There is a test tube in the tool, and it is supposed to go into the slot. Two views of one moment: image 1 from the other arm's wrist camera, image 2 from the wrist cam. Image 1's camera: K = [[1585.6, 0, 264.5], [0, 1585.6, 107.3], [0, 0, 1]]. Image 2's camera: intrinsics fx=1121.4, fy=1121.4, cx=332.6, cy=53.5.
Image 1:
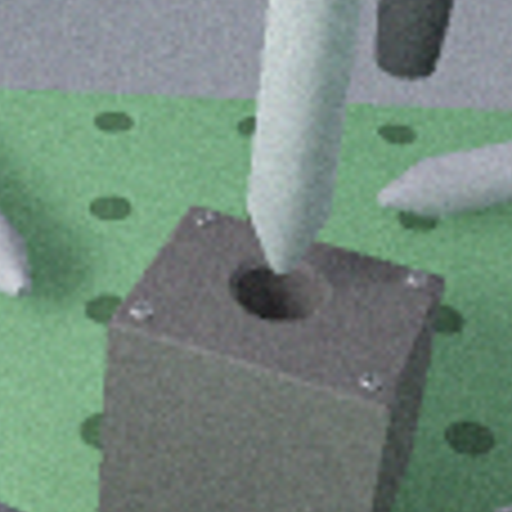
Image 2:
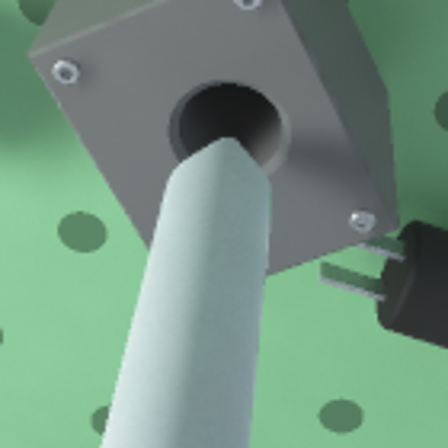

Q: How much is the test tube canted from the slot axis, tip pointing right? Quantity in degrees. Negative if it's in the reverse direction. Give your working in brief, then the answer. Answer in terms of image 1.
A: Tip at (281, 267)
50 mm back along its center line: (306, 70)
If it were straight, that would be at (306, 70)
The difference has a component of 0.2 px right
At about 5.05 px/mm, that's 0.2 / 5.05 = 0.0 mm
Its back end leans asin(0.0 / 50) = 0° that way
=> 0
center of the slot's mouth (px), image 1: (279, 287)
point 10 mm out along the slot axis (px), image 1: (284, 251)
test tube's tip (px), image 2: (227, 147)
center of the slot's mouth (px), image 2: (229, 134)
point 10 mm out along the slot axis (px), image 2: (225, 162)
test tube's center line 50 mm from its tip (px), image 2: (196, 331)
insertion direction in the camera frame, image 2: [0.00, -0.43, 0.90]
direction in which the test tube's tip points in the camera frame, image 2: [0.00, -0.44, 0.90]
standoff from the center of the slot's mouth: 5.3 mm
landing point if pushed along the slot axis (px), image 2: (230, 132)
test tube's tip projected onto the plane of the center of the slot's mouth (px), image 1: (279, 286)
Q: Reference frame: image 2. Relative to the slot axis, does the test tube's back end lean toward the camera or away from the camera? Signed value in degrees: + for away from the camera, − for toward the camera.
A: 0
